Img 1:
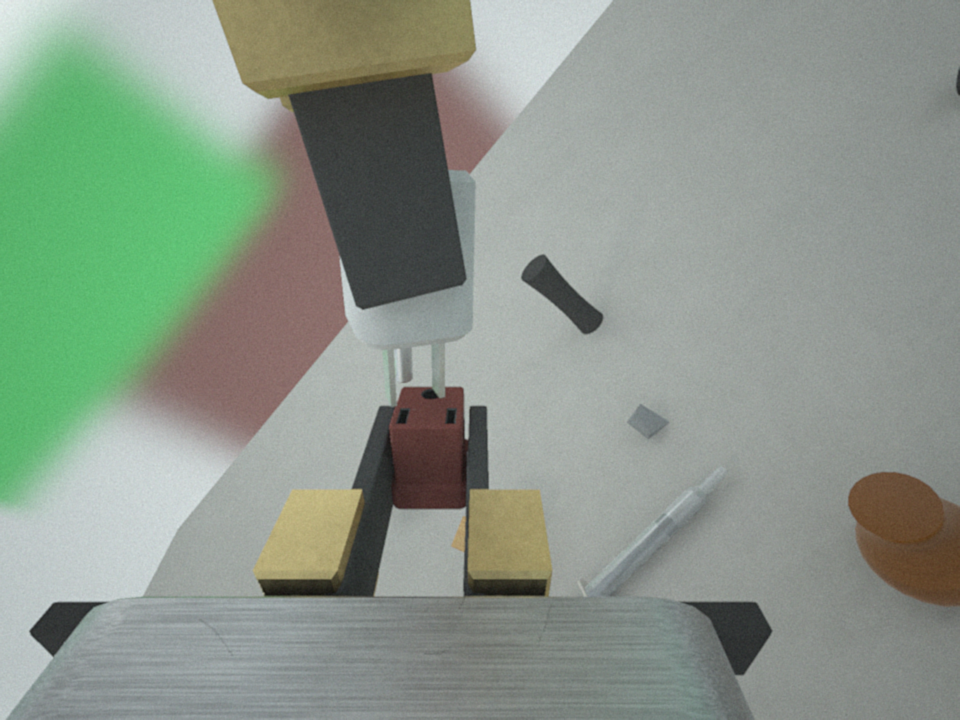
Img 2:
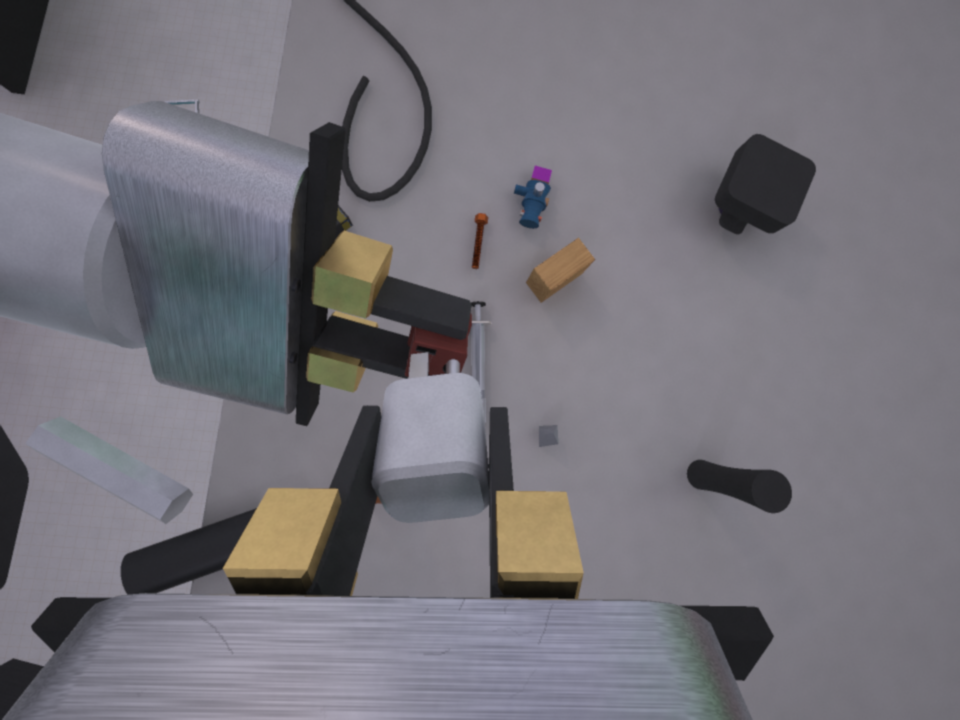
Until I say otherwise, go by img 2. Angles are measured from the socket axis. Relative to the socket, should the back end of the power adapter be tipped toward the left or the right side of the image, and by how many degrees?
Toward the left side, 3 degrees

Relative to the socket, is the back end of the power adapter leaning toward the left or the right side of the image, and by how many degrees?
Toward the right side, 3 degrees

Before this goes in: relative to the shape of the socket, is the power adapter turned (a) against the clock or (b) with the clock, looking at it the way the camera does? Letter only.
a

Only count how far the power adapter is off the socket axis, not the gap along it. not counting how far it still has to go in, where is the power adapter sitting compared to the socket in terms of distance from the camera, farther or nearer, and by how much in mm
nearer, 4.9 mm

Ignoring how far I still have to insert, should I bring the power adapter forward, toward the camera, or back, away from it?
I should bring it back.

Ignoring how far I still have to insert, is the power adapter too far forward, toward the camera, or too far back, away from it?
It's too far forward.

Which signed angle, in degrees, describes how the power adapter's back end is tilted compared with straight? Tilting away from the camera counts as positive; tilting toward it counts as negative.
+2°

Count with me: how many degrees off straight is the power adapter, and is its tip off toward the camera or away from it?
2 degrees, toward the camera.

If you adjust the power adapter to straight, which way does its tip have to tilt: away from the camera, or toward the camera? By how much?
Away from the camera, 2 degrees

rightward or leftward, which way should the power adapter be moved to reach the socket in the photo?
leftward

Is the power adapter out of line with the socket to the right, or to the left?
right

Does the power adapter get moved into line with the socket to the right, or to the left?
left
